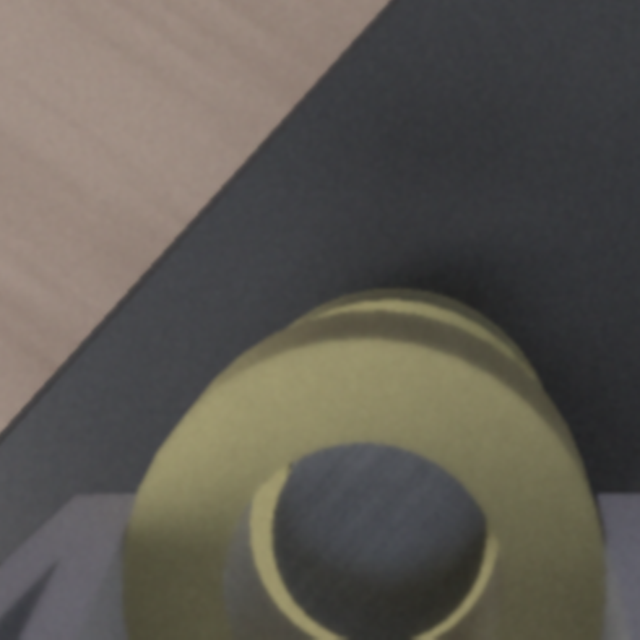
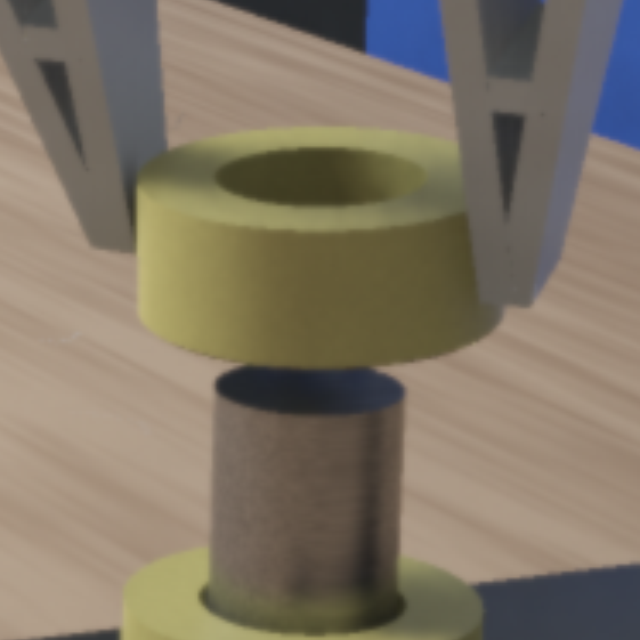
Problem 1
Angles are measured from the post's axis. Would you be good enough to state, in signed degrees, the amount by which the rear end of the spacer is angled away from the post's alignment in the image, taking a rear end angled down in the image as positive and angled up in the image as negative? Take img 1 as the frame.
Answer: +3°
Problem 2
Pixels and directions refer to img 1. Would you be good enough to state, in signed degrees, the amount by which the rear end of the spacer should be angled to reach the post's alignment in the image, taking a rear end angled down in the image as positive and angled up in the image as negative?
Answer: -3°
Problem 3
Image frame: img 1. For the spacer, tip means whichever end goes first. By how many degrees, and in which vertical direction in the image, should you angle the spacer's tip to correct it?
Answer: 3° down
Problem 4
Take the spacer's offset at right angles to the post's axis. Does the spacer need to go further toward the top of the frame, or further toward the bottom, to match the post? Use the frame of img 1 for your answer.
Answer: Further toward the bottom
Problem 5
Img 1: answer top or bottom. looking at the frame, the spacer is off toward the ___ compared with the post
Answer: top
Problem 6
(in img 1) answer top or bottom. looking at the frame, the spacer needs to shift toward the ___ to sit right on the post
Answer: bottom
